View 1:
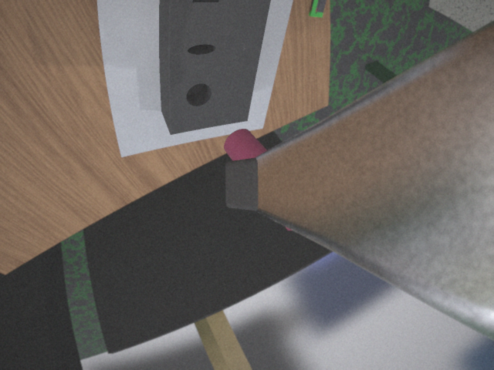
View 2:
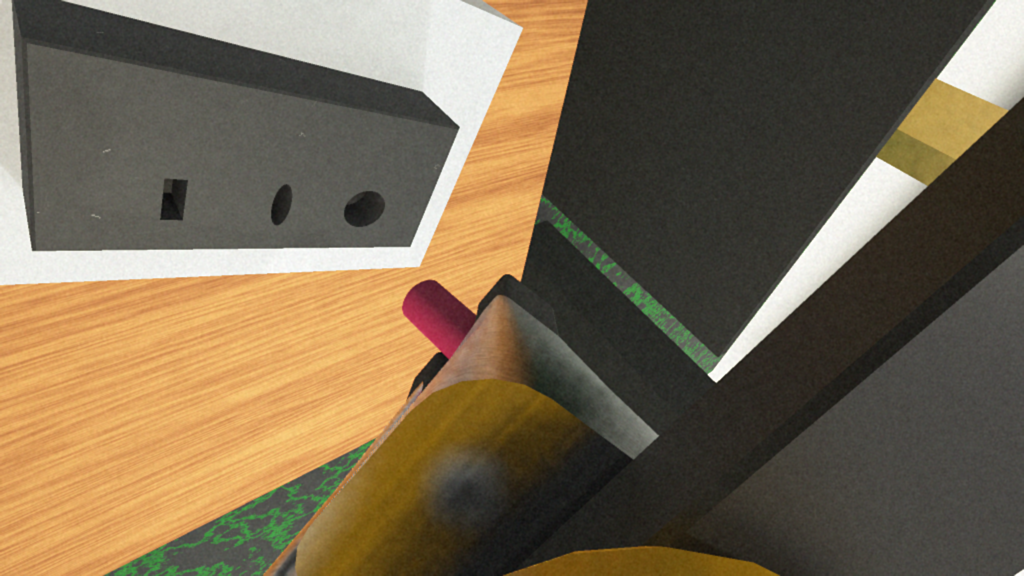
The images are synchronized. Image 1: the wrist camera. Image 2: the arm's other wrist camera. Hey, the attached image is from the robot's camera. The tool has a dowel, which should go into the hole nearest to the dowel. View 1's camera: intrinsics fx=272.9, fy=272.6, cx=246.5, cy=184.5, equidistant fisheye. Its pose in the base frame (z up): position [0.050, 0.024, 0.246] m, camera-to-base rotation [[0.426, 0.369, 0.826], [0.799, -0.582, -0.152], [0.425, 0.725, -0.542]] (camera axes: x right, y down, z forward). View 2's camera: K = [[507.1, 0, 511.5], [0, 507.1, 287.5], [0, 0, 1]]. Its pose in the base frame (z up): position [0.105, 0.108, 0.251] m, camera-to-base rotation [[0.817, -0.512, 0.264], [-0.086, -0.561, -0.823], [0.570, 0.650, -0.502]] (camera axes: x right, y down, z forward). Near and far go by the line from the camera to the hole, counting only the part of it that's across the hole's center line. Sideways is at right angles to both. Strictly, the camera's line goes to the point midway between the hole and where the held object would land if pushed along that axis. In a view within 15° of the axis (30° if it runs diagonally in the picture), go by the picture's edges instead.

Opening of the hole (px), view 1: (199, 95)
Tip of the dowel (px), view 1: (236, 139)
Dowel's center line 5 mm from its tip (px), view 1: (244, 149)
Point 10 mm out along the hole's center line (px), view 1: (206, 107)
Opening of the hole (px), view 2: (364, 209)
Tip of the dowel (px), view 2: (420, 298)
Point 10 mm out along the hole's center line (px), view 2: (381, 231)
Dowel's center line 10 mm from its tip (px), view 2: (448, 323)
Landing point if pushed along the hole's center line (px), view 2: (352, 204)
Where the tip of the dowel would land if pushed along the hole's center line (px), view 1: (202, 87)

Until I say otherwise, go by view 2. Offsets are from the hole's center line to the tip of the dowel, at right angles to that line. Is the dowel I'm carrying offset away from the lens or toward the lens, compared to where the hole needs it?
It's offset toward the lens.

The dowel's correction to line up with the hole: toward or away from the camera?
Away

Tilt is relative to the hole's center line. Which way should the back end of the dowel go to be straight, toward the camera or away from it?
Away from the camera, by 4°.

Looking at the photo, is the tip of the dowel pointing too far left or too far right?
It's pointing too far left.

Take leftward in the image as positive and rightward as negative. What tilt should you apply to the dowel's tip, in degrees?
-9°

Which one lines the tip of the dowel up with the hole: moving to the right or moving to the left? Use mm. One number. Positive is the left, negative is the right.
-2
